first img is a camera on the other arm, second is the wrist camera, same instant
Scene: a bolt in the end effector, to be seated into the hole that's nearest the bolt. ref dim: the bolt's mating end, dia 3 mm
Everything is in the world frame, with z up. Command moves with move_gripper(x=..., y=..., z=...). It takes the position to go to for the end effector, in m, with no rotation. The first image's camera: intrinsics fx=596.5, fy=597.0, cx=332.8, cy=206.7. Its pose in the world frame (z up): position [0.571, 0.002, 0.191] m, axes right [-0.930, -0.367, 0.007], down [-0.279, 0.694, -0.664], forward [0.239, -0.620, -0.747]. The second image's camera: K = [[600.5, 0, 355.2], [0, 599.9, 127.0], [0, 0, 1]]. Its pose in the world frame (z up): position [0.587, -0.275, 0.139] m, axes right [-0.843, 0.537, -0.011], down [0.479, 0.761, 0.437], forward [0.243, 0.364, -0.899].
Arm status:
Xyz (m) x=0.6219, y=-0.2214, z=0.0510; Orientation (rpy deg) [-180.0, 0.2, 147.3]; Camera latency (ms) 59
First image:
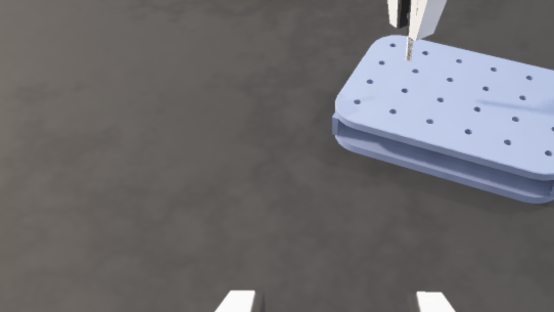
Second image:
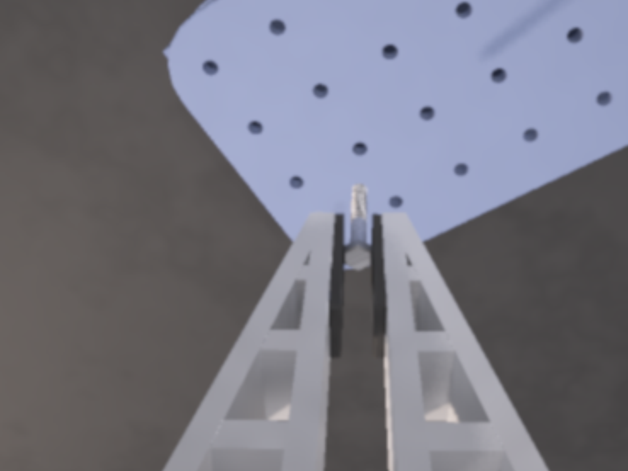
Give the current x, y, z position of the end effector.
x=0.6219, y=-0.2214, z=0.0510
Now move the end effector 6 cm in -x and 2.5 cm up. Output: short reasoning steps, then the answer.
Now at x=0.6219, y=-0.2214, z=0.0510
Move by x=-0.0600, y=0.0000, z=0.0250
x: 0.6219 - 0.0600 = 0.5619
y: -0.2214 + 0.0000 = -0.2214
z: 0.0510 + 0.0250 = 0.0760
Answer: move_gripper(x=0.5619, y=-0.2214, z=0.0760)
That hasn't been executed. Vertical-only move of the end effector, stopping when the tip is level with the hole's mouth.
move_gripper(x=0.6219, y=-0.2214, z=0.0339)
